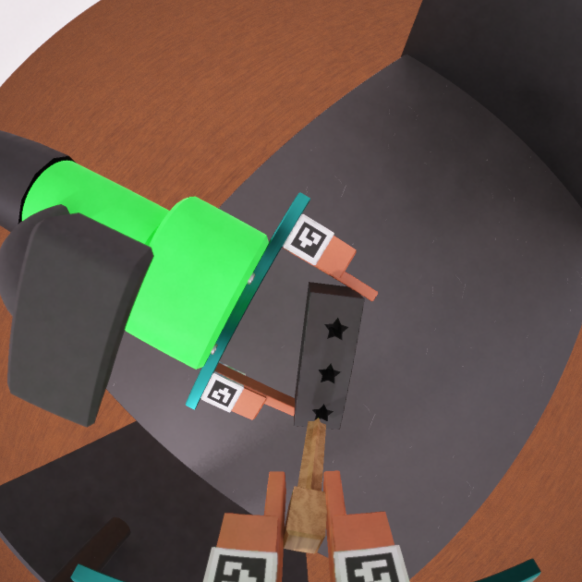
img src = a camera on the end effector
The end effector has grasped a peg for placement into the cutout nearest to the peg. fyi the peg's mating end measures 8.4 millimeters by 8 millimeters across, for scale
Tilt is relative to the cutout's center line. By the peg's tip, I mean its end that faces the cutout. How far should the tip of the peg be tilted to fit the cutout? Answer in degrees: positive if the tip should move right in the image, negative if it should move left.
-6°

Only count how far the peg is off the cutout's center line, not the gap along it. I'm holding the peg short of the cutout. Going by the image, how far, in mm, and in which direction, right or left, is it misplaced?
3.2 mm, left

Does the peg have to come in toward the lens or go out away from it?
in
